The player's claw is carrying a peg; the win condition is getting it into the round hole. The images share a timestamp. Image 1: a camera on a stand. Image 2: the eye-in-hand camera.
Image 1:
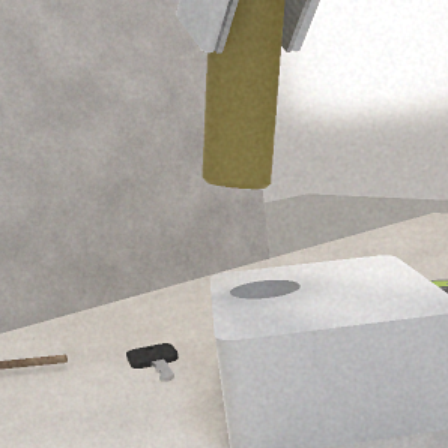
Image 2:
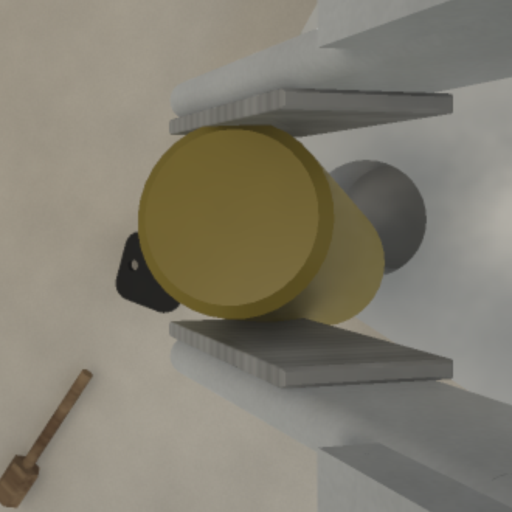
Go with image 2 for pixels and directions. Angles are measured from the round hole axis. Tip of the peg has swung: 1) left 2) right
1

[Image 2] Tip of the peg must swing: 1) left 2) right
2

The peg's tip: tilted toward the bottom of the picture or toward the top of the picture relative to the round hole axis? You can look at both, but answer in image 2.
down

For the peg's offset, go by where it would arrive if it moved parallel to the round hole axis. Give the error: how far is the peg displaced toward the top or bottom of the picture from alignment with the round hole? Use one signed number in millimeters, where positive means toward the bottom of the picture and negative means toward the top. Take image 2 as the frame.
+8.7 mm

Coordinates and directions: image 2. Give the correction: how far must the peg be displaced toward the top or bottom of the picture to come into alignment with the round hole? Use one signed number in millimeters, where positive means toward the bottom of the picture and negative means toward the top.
-8.7 mm
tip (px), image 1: [236, 184]
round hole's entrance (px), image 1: [265, 288]
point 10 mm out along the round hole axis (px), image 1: [262, 266]
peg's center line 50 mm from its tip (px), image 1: [244, 51]
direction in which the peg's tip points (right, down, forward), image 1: [-0.10, 0.93, 0.35]
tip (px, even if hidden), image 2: [319, 262]
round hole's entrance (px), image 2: [365, 218]
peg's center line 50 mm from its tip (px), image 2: [272, 238]
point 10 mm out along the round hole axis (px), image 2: [356, 219]
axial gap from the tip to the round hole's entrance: 46.2 mm
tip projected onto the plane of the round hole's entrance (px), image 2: [365, 251]
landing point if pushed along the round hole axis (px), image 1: [249, 293]

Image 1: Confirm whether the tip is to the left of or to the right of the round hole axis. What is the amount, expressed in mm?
left, 7.1 mm

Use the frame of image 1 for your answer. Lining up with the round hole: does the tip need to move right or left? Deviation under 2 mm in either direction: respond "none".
right
